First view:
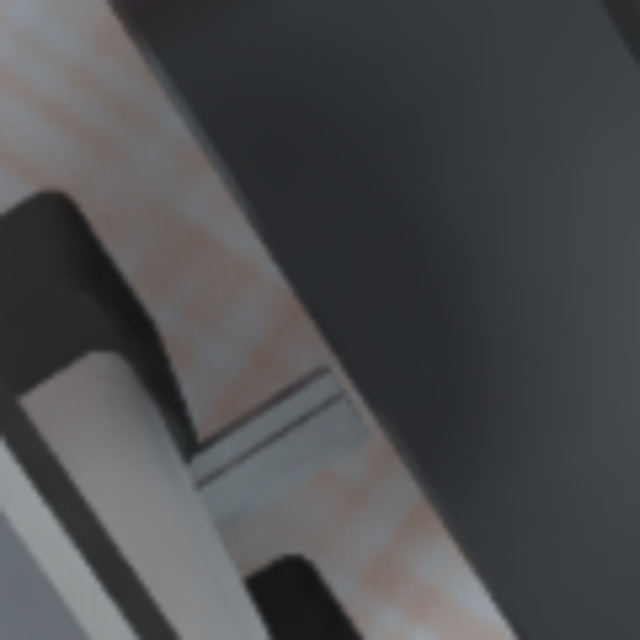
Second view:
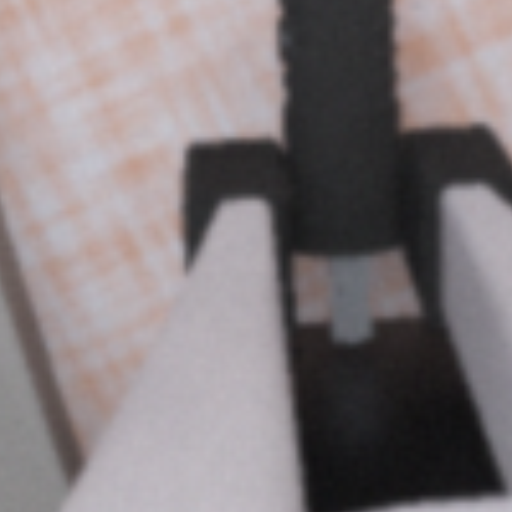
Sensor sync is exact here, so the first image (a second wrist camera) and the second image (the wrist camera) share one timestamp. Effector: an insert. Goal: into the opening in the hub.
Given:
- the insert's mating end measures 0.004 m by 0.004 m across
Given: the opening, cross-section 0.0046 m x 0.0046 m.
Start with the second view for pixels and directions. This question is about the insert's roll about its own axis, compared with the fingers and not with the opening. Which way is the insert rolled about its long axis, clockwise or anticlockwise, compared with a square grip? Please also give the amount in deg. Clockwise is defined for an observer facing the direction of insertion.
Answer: Unclear from this view: somewhere between 6 degrees clockwise and 34 degrees anticlockwise. I'd look again from closer, or from another side.

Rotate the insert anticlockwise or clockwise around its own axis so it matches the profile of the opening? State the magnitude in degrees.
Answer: Unclear from this view: somewhere between 35 degrees clockwise and 6 degrees anticlockwise. A closer look or another angle would help.

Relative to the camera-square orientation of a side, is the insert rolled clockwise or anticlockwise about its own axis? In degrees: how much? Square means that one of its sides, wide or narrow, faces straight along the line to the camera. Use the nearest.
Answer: Can't tell exactly from this view: somewhere between 31 degrees clockwise and 32 degrees anticlockwise. I'd look again from closer, or from another side.
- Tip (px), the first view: (349, 400)
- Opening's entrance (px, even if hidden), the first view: (451, 511)
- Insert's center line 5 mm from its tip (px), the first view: (261, 455)
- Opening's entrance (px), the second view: (279, 352)
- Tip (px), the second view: (351, 336)
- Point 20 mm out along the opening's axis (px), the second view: (268, 170)
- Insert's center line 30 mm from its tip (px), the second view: (338, 57)
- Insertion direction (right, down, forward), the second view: [0.04, 0.95, 0.31]
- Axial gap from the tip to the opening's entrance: 1.3 mm
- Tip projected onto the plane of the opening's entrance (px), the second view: (352, 347)
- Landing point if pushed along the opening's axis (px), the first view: (371, 386)
